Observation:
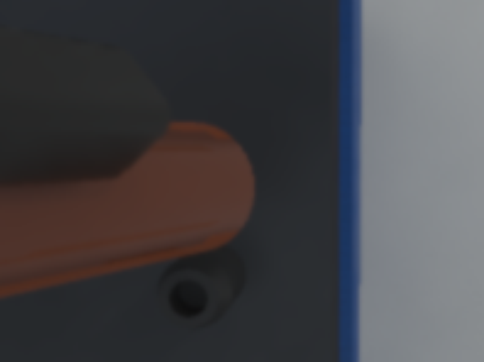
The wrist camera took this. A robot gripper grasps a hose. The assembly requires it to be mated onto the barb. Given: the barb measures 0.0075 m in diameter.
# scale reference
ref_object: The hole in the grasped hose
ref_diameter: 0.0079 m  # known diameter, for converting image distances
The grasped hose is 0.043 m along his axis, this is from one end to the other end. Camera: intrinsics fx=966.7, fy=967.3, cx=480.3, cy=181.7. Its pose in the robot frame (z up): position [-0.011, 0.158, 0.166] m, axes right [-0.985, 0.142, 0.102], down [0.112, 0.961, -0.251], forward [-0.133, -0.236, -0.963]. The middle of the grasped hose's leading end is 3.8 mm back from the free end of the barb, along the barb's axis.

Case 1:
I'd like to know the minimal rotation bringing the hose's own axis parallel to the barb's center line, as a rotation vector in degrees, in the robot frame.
[-4, -16, 5]

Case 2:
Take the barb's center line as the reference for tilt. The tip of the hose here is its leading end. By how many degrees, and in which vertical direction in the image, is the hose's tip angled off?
2° down

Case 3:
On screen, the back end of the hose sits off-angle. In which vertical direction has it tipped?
Up

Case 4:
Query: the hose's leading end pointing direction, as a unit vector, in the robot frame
[-0.32, -0.24, -0.92]

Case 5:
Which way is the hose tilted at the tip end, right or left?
Right

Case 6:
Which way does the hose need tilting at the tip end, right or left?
Left

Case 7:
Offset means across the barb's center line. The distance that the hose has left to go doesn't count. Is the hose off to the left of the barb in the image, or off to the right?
It's off to the right.

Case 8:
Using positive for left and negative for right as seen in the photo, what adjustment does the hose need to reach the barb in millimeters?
+2 mm

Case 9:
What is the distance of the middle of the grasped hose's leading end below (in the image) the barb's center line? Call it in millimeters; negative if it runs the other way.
-11

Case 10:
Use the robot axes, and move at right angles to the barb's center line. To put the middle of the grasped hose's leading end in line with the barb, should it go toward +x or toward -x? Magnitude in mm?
3 mm +x

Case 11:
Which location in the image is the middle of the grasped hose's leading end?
(195, 187)

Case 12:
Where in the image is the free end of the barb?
(188, 298)

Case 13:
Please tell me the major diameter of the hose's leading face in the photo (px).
128

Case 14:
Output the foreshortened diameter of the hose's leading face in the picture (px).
118

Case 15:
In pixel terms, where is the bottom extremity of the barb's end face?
(189, 327)

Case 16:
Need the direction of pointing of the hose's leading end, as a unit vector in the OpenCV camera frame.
[0.19, -0.04, 0.98]

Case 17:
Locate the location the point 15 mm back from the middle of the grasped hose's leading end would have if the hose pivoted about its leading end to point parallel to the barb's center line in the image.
(159, 201)

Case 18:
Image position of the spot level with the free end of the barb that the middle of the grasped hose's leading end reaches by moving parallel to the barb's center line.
(202, 184)
